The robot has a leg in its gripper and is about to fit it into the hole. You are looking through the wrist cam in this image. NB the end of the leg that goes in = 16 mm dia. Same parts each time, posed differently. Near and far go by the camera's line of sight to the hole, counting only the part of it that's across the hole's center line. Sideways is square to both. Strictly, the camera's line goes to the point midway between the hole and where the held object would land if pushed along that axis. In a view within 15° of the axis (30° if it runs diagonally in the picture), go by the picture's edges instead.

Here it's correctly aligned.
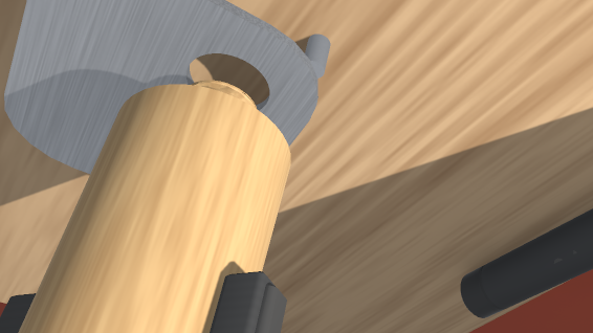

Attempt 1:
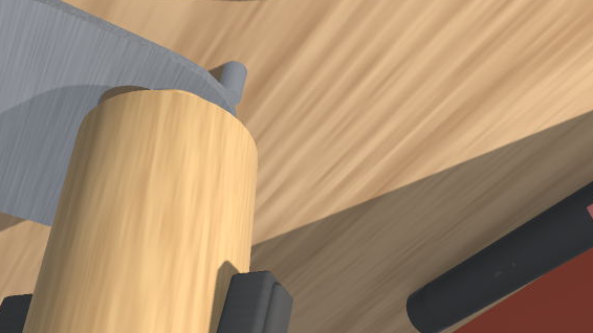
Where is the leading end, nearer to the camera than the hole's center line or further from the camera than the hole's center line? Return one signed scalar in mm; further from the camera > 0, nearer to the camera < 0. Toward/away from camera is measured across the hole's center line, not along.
-4.9

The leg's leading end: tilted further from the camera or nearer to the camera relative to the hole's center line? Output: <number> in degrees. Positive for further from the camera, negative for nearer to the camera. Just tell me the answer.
4

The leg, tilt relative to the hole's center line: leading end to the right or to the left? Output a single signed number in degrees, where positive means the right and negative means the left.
-5

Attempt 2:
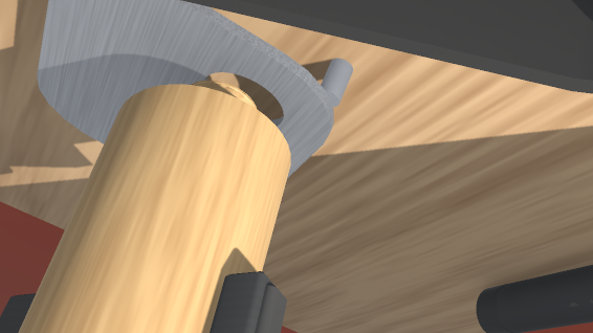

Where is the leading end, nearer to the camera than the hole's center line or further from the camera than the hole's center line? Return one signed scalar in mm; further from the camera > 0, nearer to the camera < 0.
2.8

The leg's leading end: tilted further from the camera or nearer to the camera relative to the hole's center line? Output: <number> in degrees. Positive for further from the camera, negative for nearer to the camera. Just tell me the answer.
12

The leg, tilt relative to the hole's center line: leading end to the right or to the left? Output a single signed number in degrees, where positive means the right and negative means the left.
-6

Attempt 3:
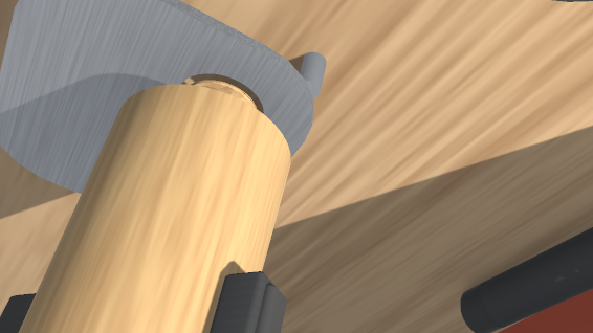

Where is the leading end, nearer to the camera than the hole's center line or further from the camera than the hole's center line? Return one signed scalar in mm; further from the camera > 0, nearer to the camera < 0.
0.0

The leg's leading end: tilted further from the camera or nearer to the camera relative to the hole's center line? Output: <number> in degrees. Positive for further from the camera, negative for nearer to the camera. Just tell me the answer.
0

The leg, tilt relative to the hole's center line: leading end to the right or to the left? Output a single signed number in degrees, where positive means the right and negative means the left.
0

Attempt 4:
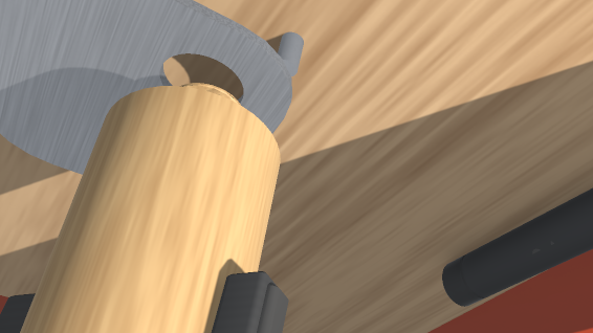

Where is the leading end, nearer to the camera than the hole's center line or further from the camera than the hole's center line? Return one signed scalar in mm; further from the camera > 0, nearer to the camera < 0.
-1.6

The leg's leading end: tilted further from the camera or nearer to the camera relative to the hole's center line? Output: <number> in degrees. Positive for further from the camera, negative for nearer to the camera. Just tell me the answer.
4

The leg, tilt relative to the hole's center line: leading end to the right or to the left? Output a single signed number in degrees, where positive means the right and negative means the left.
-1

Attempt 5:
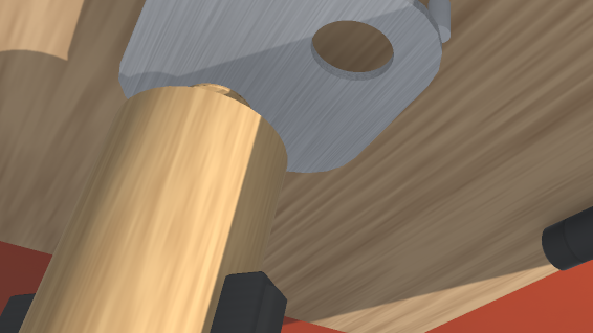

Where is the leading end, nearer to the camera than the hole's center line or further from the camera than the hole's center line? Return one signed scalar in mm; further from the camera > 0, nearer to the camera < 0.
16.1

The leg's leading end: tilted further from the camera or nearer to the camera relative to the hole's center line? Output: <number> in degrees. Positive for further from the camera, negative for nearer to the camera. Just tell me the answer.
7

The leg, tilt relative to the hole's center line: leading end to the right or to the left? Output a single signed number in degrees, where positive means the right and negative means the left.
2

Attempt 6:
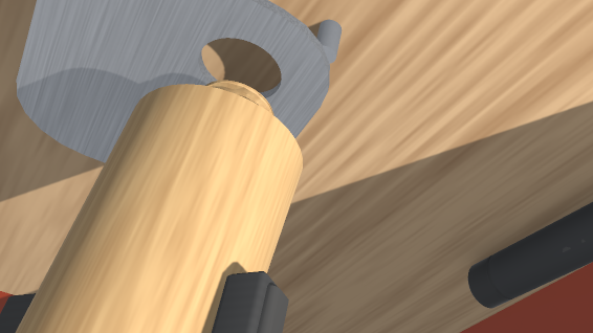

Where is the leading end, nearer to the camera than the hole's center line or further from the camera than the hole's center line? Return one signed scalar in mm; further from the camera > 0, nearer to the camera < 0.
1.1

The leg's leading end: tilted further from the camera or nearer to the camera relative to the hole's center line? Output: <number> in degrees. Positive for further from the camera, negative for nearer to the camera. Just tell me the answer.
-2

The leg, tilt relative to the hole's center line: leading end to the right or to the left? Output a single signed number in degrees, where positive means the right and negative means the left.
3

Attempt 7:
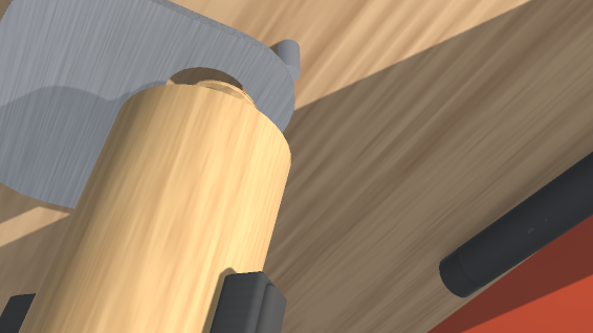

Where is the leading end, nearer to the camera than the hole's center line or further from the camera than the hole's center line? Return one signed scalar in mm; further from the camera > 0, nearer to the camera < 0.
-5.4

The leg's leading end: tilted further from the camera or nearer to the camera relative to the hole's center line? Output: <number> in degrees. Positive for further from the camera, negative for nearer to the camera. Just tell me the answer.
-4

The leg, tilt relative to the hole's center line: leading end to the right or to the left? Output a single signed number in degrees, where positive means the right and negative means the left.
9
